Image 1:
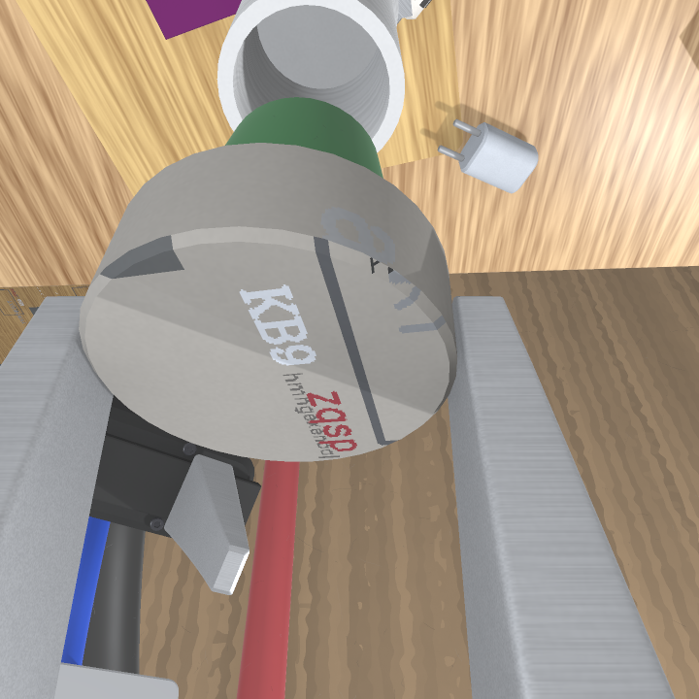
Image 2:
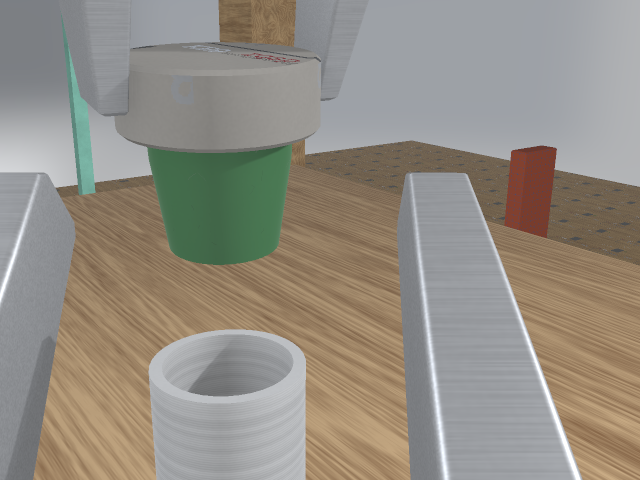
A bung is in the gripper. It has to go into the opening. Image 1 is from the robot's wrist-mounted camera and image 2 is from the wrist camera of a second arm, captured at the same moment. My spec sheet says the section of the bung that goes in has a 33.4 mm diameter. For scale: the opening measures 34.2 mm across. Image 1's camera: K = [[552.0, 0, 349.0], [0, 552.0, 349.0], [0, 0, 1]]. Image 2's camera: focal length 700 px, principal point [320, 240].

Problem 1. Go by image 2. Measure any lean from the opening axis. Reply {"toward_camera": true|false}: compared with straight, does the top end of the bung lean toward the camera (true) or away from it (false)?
{"toward_camera": true}

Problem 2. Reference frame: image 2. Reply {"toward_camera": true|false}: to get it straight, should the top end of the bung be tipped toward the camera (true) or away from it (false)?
{"toward_camera": false}

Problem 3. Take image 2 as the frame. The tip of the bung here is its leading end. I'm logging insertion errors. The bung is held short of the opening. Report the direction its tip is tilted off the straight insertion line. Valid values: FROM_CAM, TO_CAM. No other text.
FROM_CAM
